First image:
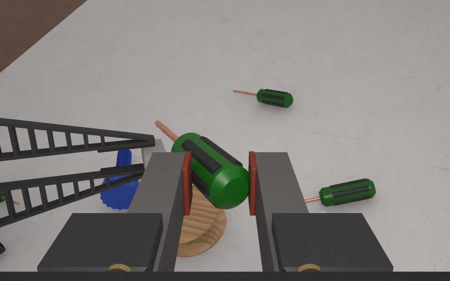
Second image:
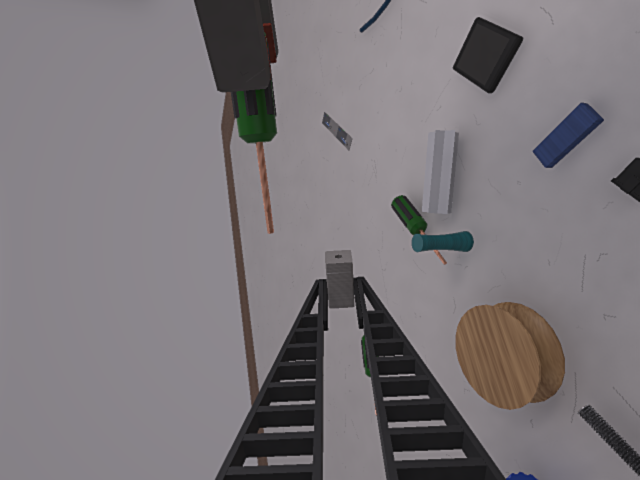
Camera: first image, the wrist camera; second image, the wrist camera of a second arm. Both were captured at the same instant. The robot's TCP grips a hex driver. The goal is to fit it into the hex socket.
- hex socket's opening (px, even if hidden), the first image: (156, 164)
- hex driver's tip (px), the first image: (157, 122)
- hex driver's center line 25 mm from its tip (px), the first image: (174, 138)
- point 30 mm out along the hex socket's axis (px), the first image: (164, 189)
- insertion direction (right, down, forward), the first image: [-0.28, -0.36, 0.89]
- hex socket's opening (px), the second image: (338, 256)
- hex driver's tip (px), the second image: (270, 233)
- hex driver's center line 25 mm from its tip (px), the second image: (263, 176)
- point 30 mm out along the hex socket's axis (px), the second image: (334, 192)
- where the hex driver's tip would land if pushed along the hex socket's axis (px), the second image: (274, 259)
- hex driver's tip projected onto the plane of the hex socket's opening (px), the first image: (154, 114)
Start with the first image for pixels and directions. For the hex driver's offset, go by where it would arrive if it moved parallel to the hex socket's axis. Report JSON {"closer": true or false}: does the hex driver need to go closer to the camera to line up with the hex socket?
{"closer": false}
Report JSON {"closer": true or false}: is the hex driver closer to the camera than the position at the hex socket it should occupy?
{"closer": true}
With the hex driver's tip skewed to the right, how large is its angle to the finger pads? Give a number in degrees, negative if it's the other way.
-27
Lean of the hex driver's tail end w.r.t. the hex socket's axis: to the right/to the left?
right
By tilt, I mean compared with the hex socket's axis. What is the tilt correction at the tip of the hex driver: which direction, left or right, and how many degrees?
Right, 11°
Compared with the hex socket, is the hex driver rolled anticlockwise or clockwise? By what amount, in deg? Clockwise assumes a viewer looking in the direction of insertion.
Can't tell exactly from this view: somewhere between 13° clockwise and 29° anticlockwise. I'd look again from closer, or from another side.
